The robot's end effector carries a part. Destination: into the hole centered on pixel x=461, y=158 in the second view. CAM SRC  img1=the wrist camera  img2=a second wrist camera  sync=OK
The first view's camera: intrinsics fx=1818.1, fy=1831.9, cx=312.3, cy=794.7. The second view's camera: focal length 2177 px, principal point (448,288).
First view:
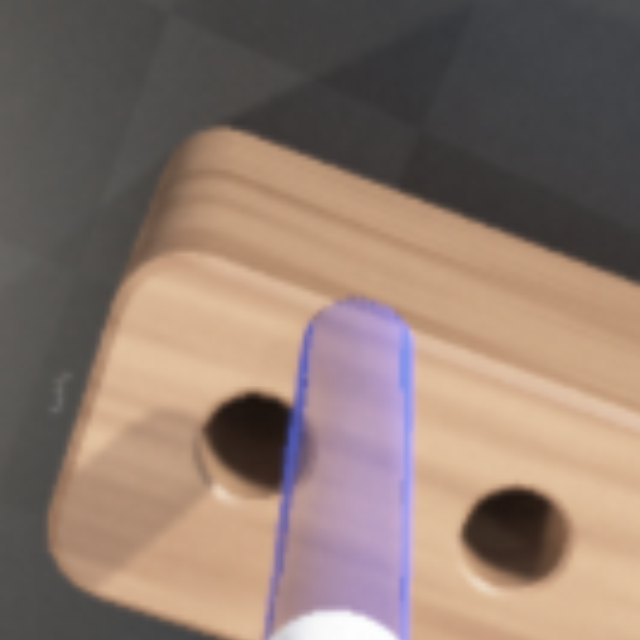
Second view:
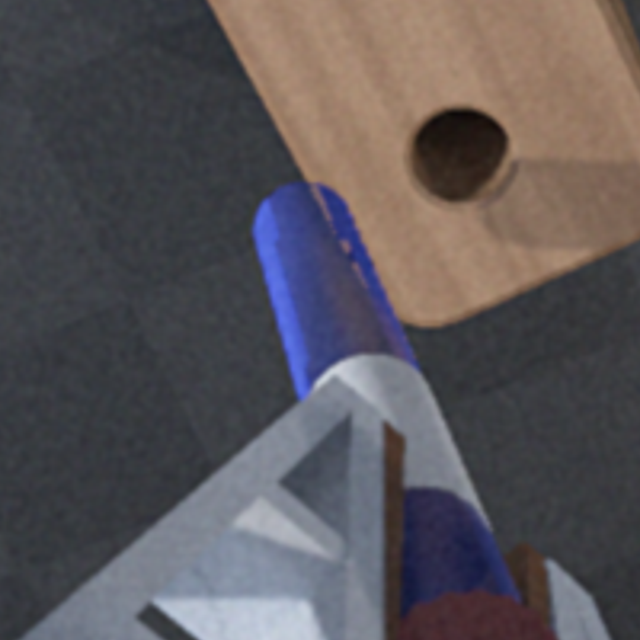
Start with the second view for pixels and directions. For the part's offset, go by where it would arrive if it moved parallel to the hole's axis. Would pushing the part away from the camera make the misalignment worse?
Yes
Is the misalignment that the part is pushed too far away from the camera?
Yes
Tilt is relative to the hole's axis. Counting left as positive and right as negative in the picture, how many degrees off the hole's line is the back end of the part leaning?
-8°
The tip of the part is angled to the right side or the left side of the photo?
It is angled to the left side.
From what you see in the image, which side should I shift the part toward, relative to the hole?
The right
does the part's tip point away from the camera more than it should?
yes
